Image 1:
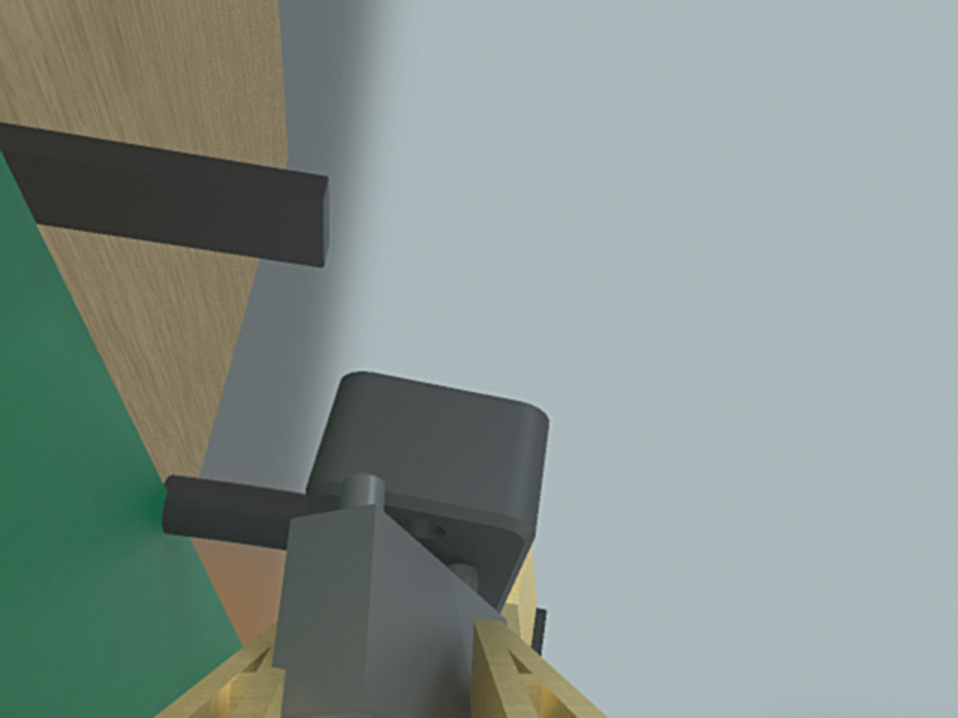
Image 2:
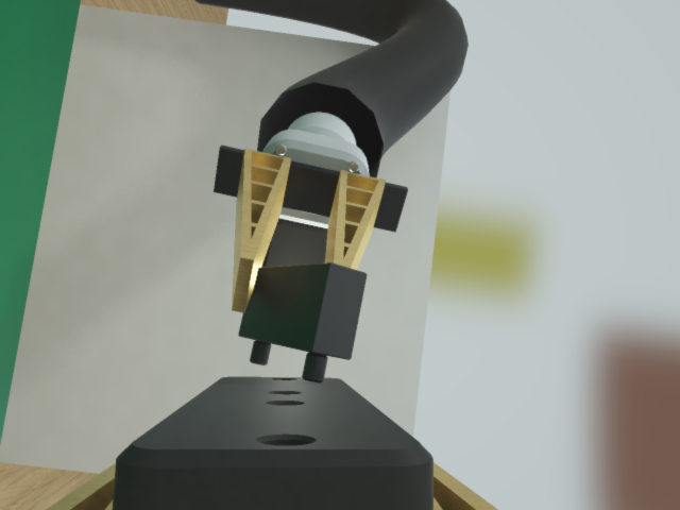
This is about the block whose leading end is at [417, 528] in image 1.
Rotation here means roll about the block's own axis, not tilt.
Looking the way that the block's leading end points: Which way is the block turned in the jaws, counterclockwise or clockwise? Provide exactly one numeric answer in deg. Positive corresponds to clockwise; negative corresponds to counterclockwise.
-26.0
